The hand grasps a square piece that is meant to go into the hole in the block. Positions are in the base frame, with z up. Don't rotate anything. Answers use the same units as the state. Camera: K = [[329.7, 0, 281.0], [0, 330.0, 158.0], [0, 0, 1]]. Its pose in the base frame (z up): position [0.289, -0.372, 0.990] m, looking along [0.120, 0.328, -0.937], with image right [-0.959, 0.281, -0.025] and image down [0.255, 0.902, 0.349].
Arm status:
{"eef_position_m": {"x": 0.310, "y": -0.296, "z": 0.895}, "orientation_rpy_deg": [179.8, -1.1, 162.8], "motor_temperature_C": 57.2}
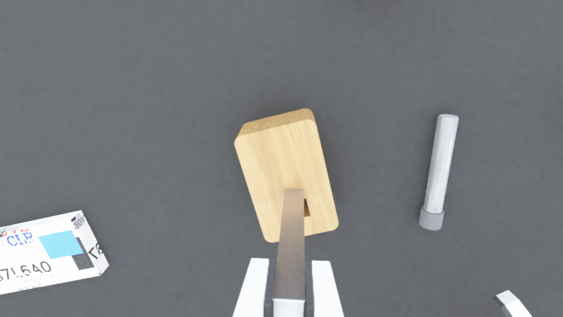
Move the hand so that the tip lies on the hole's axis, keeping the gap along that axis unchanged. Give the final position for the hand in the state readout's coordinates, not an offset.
{"x": 0.310, "y": -0.287, "z": 0.895}
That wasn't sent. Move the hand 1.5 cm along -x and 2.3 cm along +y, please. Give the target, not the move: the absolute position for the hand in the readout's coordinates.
{"x": 0.295, "y": -0.273, "z": 0.895}
